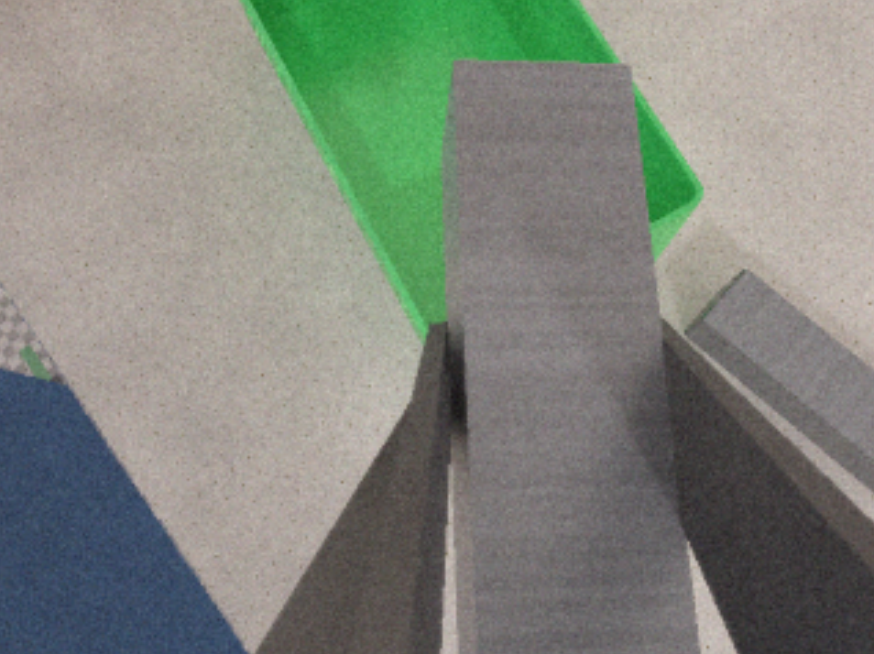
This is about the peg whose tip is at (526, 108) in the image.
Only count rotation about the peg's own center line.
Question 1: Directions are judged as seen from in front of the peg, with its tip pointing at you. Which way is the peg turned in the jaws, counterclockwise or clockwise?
counterclockwise
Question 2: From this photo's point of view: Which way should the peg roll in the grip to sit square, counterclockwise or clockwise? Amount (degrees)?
counterclockwise, 7°
